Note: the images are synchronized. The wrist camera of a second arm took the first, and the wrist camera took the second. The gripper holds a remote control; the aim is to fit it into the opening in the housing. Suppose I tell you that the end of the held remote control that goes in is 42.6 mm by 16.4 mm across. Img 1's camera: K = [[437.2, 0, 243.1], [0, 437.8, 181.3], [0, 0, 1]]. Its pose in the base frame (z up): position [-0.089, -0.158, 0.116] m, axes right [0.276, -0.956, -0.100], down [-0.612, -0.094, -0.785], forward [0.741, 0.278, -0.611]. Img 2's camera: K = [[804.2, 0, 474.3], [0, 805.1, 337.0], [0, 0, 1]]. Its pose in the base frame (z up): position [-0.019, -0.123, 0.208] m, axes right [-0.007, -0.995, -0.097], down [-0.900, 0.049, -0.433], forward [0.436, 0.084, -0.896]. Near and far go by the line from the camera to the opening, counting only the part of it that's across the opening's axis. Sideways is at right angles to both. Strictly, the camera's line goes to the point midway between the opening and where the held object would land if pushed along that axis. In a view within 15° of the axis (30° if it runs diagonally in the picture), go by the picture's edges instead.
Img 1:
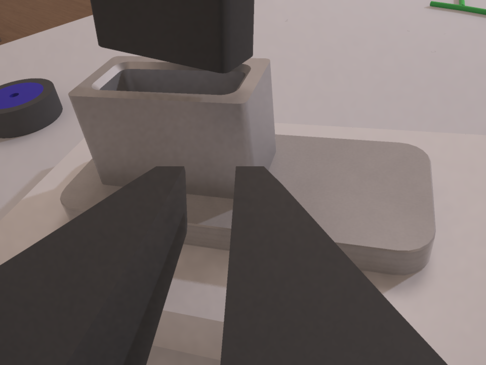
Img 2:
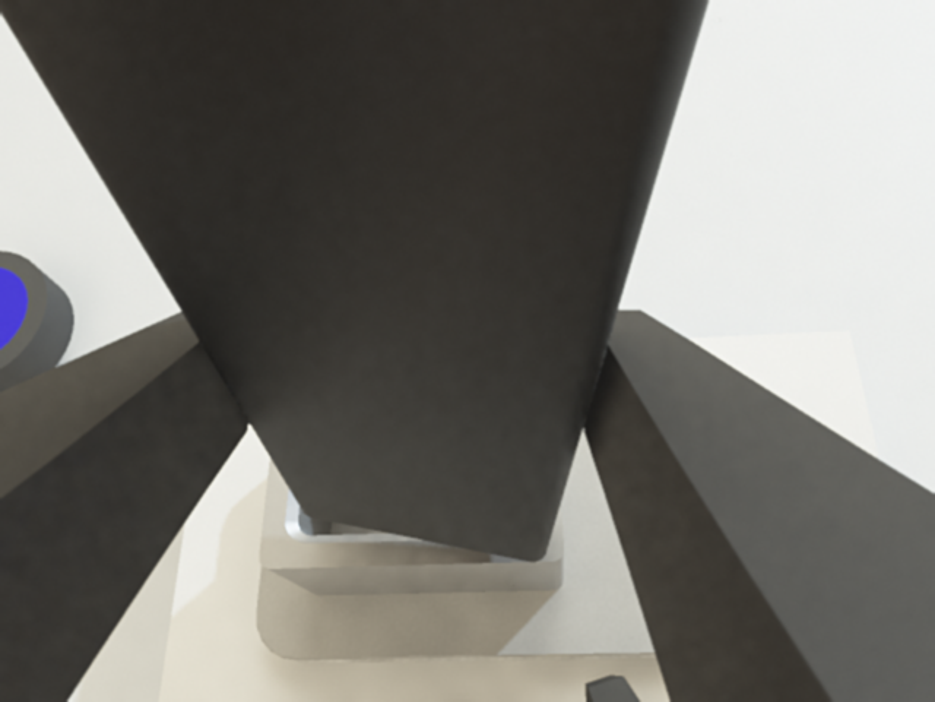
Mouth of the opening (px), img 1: (170, 76)
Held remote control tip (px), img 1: (174, 50)
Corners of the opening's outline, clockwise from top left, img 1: (94, 86), (121, 63), (247, 66), (230, 92)
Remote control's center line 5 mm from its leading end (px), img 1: (172, 32)
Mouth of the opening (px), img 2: (410, 484)
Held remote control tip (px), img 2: (430, 493)
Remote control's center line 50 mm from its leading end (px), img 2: (409, 356)
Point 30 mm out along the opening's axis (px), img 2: (378, 432)
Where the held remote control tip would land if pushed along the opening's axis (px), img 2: (438, 508)
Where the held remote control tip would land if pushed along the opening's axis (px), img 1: (180, 83)
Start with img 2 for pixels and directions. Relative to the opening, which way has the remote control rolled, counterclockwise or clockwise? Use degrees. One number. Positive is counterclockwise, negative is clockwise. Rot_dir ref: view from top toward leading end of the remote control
-12
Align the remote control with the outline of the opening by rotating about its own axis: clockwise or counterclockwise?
Counterclockwise
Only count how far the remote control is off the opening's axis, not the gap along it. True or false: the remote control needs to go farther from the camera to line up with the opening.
True
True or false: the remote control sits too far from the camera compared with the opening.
False
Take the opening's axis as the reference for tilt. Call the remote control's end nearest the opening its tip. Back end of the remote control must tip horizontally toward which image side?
Left
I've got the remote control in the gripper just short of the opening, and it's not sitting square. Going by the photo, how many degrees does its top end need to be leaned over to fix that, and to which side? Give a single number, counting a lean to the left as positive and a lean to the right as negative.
7°
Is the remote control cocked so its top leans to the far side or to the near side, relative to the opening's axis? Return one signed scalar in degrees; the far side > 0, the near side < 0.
0
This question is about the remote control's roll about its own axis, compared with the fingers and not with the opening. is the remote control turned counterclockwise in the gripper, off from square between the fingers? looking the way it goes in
no
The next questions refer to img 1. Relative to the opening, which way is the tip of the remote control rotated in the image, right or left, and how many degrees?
Left, 7 degrees
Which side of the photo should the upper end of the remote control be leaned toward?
The left.
